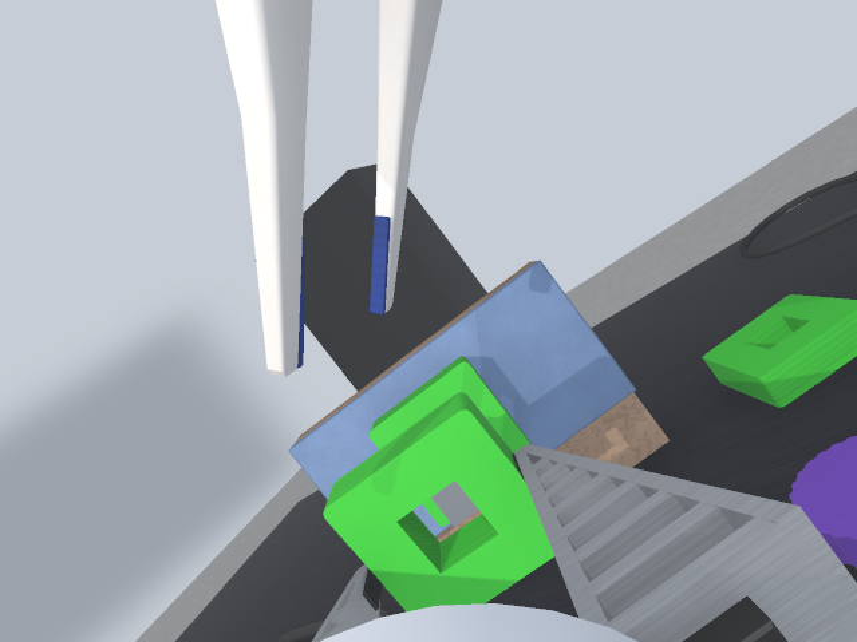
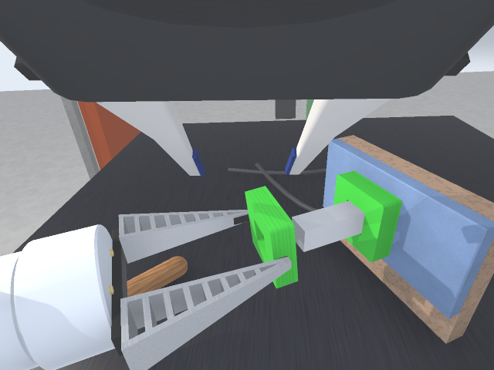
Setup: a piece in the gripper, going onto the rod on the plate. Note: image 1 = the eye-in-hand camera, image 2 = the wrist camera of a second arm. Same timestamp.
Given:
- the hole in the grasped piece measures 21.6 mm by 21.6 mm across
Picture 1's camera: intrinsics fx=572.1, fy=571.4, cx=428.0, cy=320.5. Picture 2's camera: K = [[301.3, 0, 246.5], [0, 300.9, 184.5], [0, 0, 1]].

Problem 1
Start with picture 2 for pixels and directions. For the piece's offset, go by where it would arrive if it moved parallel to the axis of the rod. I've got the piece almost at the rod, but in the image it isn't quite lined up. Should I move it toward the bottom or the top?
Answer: bottom
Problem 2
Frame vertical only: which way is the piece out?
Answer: Toward the top
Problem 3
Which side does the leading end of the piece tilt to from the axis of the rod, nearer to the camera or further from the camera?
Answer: nearer
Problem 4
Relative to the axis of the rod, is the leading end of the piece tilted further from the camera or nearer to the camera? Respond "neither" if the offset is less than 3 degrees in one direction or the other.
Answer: nearer
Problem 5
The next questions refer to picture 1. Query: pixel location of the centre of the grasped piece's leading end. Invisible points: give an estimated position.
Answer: x=446, y=500
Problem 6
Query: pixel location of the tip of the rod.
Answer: x=460, y=489
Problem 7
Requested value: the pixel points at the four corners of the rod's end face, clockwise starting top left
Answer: x=420, y=484, x=465, y=451, x=499, y=494, x=454, y=527
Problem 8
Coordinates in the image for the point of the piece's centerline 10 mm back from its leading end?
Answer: x=447, y=516
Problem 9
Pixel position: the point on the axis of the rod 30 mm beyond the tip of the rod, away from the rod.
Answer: x=465, y=528
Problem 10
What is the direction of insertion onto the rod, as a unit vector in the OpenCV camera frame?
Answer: [0.00, -0.08, 1.00]
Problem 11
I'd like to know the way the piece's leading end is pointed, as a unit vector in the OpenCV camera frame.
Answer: [0.00, -0.19, 0.98]
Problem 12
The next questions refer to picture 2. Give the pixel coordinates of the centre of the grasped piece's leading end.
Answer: x=281, y=231
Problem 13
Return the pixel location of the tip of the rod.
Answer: x=297, y=234
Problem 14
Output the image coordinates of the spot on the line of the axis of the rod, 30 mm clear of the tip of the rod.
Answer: x=261, y=245
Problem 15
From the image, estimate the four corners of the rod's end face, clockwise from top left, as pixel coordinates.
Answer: x=291, y=217, x=304, y=231, x=303, y=252, x=291, y=236
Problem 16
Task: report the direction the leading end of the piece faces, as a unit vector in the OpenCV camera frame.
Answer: [0.95, -0.26, 0.19]
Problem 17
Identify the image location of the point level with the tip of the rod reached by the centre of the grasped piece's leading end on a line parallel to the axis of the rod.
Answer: x=295, y=227
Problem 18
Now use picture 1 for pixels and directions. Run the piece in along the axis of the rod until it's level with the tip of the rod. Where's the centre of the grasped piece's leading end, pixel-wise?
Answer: x=445, y=486
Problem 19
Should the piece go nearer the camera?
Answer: No
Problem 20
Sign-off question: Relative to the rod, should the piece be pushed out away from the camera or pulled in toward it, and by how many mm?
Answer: Out away from the camera, 1.9 mm
